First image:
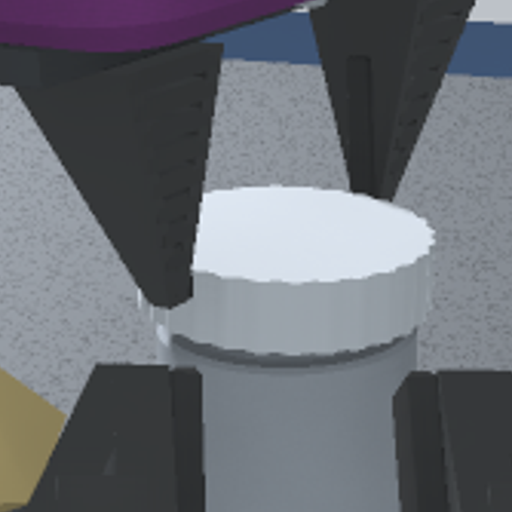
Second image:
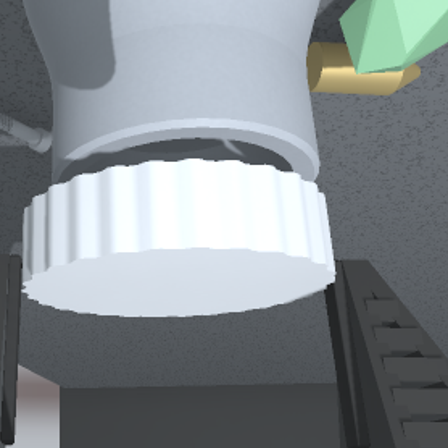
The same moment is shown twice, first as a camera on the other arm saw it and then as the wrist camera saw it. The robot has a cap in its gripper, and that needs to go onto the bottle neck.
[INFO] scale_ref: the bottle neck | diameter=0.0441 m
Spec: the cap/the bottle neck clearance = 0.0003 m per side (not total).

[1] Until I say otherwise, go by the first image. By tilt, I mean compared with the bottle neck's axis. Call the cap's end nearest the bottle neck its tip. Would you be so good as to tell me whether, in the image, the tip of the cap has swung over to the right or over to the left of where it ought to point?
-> It has swung 2.2° over to the left.
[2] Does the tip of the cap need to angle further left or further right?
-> Further right
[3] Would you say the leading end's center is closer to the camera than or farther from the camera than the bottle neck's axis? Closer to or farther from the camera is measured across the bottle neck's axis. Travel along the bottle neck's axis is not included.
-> Closer
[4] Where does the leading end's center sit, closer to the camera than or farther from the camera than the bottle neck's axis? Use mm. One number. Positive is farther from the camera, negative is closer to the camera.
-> -2.4
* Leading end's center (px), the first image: [283, 298]
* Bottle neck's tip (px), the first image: [285, 320]
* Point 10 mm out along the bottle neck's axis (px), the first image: [285, 265]
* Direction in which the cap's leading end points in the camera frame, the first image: [0.03, 0.94, 0.34]
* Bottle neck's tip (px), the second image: [181, 189]
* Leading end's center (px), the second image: [169, 219]
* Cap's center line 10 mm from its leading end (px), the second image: [172, 277]
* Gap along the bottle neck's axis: 5.0 mm
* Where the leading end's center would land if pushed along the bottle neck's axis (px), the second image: [167, 191]
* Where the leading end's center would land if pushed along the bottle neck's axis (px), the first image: [283, 325]
